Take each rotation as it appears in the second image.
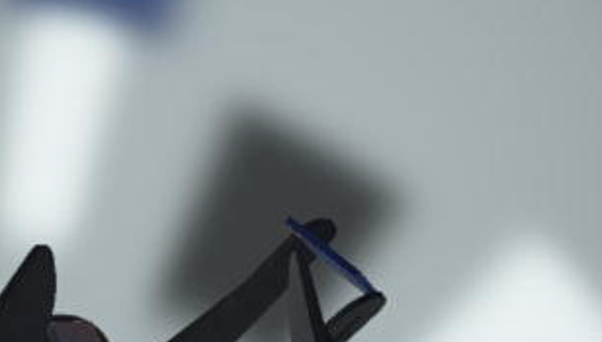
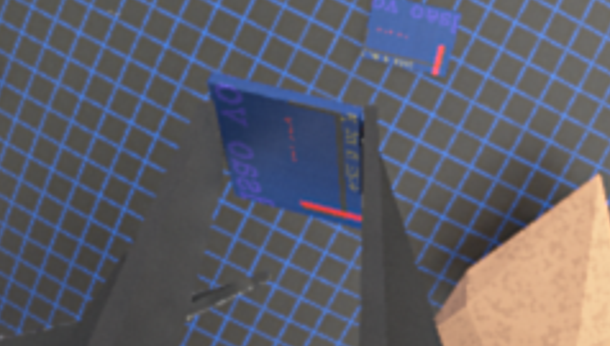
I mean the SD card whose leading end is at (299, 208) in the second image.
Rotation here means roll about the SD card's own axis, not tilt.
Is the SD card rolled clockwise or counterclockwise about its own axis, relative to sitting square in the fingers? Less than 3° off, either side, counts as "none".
clockwise
